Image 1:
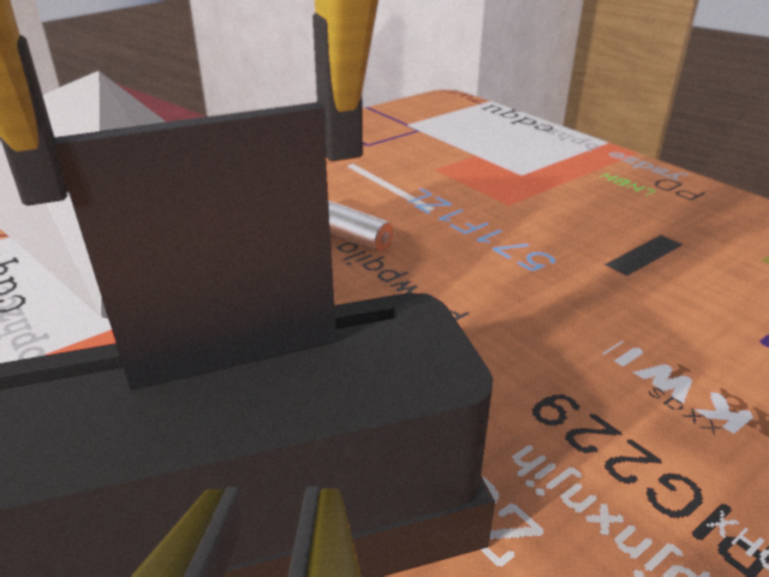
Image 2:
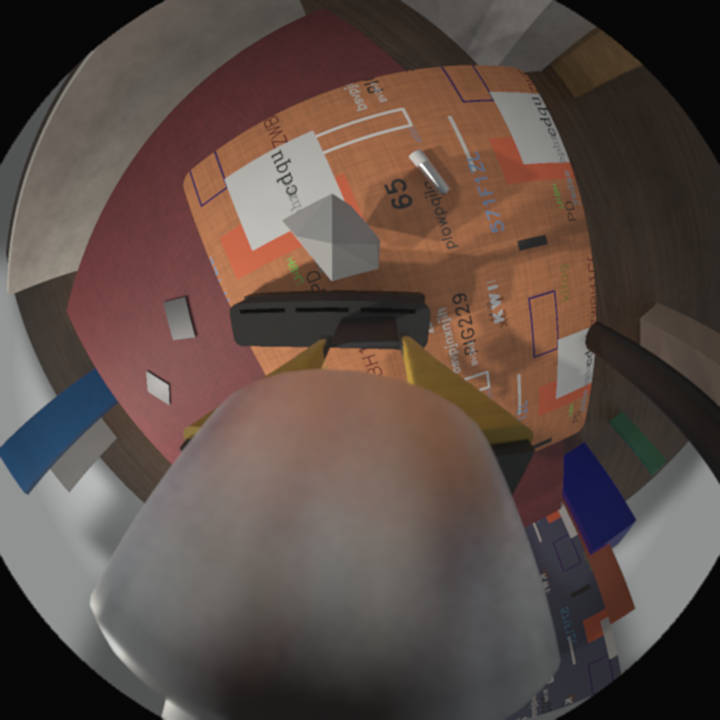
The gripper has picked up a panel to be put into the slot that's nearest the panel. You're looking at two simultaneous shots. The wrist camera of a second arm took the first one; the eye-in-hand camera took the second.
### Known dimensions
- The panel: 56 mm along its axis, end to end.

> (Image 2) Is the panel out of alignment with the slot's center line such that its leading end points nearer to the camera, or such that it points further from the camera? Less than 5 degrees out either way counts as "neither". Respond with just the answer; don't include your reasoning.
neither
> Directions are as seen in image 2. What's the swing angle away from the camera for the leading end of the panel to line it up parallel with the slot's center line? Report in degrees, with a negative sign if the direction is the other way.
+1.4
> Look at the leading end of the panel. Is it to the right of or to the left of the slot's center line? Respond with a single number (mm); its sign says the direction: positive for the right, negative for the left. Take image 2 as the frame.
-17
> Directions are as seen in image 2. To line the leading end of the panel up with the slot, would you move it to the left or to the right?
right
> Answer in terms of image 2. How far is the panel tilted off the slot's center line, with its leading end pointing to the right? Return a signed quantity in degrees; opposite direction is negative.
+0.7
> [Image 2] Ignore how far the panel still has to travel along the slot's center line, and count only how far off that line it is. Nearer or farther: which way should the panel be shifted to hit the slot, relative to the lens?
Nearer
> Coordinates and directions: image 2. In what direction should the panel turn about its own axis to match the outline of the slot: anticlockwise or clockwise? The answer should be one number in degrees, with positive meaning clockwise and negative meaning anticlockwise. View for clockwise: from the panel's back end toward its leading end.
+3.9
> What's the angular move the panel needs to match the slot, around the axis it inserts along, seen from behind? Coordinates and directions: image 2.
3.9 degrees clockwise
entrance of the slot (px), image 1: [303, 329]
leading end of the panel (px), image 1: [236, 360]
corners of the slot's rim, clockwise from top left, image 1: [202, 341], [394, 307], [399, 317], [203, 353]
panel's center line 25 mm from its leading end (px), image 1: [220, 267]
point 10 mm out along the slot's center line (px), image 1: [300, 295]
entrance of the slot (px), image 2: [388, 310]
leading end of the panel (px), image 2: [368, 318]
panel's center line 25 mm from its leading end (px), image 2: [366, 328]
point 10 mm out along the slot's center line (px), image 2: [388, 313]
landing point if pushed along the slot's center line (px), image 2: [368, 318]
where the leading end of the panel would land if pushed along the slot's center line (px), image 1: [237, 362]
